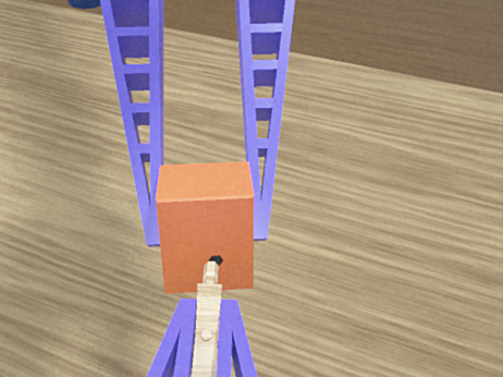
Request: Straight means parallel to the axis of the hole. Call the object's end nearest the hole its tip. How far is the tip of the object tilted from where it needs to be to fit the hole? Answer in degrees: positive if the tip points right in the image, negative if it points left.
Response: +4.3°
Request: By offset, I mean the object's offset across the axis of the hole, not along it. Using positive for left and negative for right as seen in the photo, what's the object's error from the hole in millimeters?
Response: +1.2 mm
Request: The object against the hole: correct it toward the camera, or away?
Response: away
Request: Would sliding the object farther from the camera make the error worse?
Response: No
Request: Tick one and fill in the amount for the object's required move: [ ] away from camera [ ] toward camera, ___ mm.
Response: Away from camera, 1.1 mm
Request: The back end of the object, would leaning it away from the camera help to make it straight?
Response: No
